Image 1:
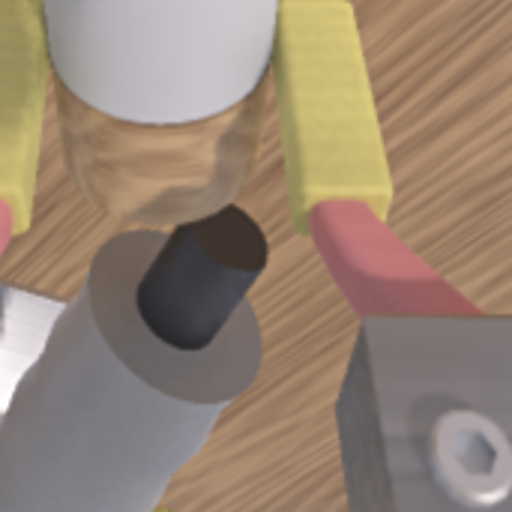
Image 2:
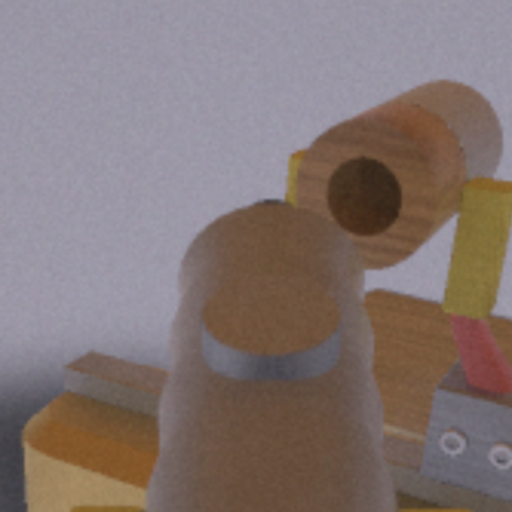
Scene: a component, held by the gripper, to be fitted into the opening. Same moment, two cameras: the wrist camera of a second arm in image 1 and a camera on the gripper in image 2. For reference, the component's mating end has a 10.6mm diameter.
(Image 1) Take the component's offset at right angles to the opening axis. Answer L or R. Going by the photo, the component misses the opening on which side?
R

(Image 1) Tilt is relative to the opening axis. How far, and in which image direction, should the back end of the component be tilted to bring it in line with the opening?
25° to the right

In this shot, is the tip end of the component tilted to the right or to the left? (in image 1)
It's tilted to the right.

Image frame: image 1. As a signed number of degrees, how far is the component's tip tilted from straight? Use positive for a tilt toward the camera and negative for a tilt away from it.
-14°

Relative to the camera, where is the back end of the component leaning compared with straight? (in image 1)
Toward the camera

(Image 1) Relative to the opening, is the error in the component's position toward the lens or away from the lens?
Toward the lens

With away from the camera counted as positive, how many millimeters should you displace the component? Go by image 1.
2 mm

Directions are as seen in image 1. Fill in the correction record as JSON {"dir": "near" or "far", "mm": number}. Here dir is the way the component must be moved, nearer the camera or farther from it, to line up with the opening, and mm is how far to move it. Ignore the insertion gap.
{"dir": "far", "mm": 2}
